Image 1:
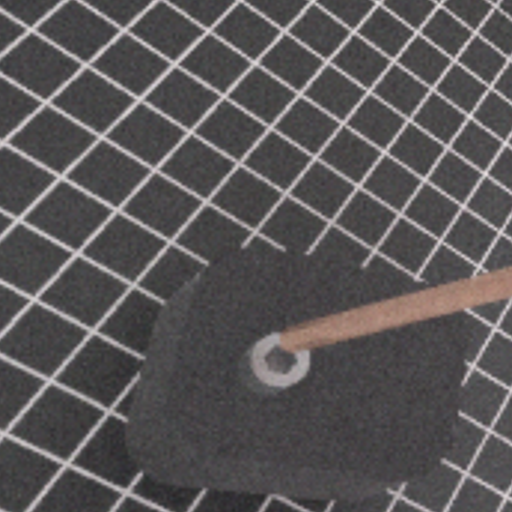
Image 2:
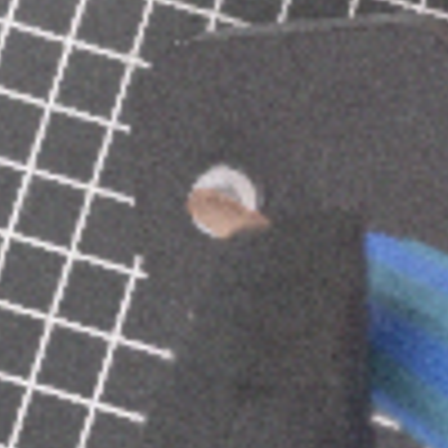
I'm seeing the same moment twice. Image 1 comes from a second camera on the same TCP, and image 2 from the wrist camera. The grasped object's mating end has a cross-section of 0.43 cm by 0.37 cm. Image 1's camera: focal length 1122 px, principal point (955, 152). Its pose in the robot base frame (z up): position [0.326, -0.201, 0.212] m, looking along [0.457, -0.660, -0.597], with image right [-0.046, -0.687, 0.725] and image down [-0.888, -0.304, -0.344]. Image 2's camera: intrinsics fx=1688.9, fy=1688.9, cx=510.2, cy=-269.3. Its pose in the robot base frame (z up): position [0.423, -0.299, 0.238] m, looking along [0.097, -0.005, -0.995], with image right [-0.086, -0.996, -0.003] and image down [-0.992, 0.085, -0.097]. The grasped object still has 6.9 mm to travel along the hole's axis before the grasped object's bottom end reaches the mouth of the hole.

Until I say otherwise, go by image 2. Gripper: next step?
Tilt the grasped object's back end 20° left and 4° down in the image, pivoting on its tip. Turn it 4° counterclockwise, as seen from its back end. Shift the grasped object 1 mm right and 1 mm down in the image. Then slide it straight in.
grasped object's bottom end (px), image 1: (289, 340)
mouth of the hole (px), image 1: (281, 359)
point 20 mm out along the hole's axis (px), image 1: (328, 328)
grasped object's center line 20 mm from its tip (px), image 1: (383, 315)
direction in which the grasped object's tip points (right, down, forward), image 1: [-0.92, 0.24, 0.31]
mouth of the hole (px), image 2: (223, 202)
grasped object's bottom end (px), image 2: (202, 203)
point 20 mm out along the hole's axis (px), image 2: (194, 232)
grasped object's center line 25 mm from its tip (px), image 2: (240, 226)
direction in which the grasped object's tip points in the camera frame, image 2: [-0.34, 0.15, 0.93]
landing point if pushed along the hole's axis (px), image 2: (212, 194)
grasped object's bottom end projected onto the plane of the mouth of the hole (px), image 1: (274, 350)
